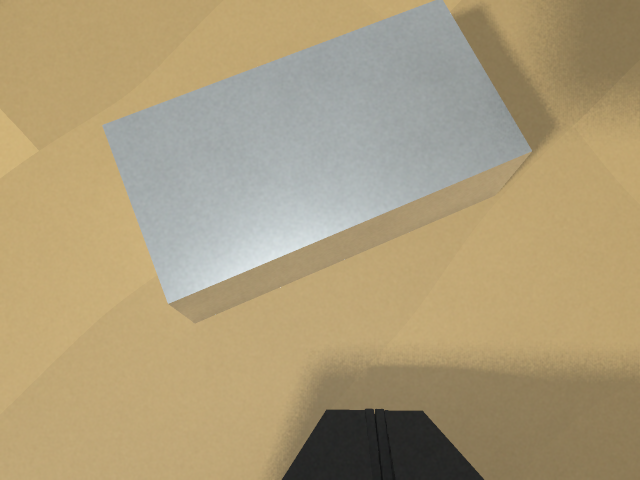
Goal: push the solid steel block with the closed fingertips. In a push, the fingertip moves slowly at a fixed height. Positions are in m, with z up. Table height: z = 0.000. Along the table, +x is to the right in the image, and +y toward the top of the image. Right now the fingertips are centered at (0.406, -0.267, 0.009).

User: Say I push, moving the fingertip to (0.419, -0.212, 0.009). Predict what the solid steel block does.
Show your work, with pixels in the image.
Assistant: The push goes from (372, 425) to (428, 135).
In the image, it goes mostly up.
The center of mass is at (316, 163).
The push's line passes right of the center of mass.
Pushing up, right of the center of mass, turns it counterclockwise.
Answer: It slides, and turns counterclockwise by about 30° (seen from above).
